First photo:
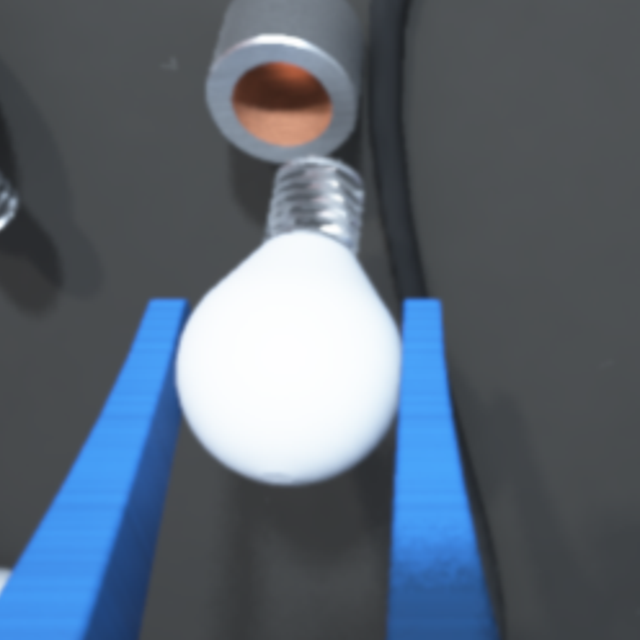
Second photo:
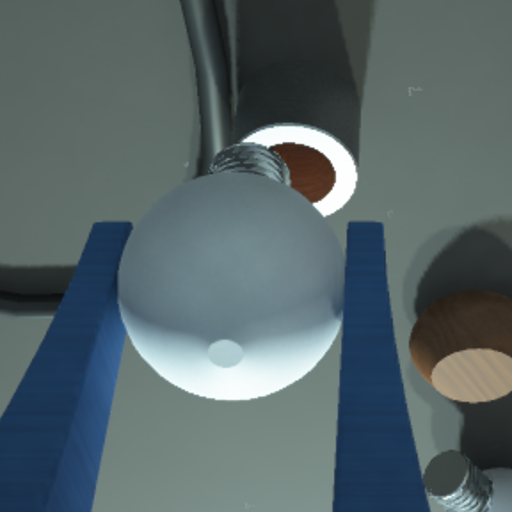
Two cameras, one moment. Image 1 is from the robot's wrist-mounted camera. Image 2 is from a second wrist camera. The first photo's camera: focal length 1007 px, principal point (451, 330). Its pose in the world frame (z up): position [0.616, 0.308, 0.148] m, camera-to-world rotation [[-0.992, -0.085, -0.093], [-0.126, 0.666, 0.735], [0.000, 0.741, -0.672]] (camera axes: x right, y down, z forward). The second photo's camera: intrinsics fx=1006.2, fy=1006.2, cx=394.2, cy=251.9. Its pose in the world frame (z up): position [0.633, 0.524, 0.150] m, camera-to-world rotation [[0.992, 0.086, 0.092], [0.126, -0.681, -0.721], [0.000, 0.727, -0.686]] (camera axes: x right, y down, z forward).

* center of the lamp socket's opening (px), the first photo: (282, 105)
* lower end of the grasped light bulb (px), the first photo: (320, 181)
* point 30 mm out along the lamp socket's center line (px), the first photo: (256, 237)
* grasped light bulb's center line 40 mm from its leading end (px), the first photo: (285, 423)
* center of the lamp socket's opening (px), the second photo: (292, 175)
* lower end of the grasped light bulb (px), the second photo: (249, 177)
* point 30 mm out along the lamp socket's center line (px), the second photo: (279, 305)
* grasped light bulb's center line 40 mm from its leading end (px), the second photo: (230, 318)
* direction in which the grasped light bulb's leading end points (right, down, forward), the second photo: [-0.06, -0.52, 0.85]
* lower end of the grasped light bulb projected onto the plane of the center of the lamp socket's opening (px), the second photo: (254, 142)
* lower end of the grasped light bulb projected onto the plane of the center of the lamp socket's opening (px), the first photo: (325, 145)
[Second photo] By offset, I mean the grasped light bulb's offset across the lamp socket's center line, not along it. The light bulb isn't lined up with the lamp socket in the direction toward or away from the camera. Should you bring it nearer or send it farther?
Farther
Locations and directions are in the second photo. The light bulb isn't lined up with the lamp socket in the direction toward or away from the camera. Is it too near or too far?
Too near
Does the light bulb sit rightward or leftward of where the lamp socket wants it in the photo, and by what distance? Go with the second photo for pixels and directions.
Leftward, 7.3 mm
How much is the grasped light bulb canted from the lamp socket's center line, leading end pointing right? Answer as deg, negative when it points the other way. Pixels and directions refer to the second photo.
-1
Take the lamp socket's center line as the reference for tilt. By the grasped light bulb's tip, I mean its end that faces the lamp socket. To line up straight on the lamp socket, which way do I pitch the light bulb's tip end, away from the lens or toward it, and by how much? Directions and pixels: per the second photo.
Toward the lens, 15°
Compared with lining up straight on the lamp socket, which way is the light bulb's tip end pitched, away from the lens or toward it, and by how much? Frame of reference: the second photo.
Away from the lens, 15°
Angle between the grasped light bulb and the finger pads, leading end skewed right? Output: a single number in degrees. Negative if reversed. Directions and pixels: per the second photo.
-3
